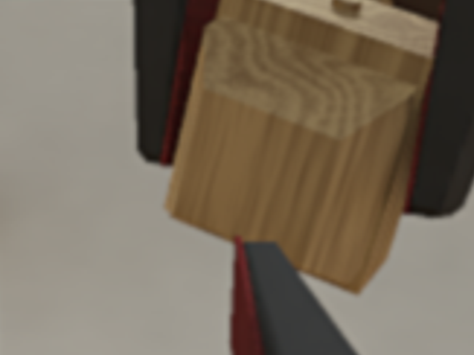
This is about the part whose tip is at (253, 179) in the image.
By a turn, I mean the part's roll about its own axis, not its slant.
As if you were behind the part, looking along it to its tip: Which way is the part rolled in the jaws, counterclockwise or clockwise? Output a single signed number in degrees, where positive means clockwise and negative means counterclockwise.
-11.5
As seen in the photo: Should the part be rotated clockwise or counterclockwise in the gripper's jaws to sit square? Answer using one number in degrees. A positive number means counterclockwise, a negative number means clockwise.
11.5
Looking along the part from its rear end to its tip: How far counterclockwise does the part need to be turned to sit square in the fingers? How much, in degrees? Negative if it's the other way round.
-11.5
